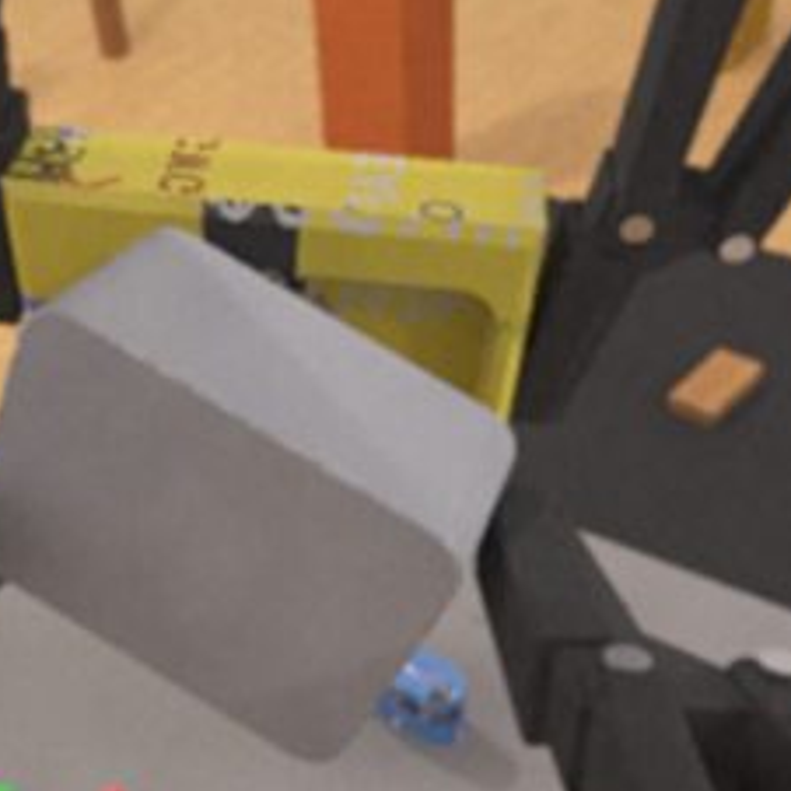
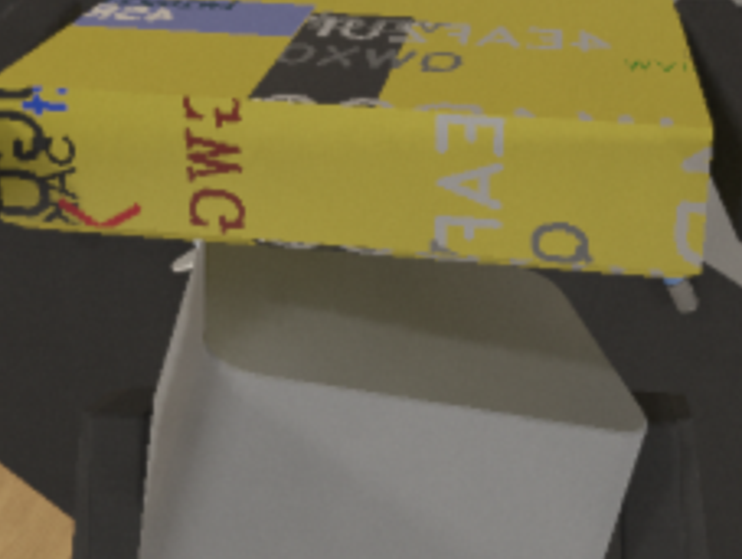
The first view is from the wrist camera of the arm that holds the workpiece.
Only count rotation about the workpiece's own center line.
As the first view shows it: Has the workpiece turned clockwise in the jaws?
Yes
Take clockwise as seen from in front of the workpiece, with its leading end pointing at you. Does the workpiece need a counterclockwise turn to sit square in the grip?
No
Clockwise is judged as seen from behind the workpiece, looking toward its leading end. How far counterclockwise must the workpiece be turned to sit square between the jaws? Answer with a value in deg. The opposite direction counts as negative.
+21.6
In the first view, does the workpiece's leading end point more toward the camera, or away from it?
Away
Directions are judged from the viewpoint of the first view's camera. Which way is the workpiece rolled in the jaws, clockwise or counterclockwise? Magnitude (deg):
21.6° clockwise
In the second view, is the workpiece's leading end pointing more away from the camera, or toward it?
Toward
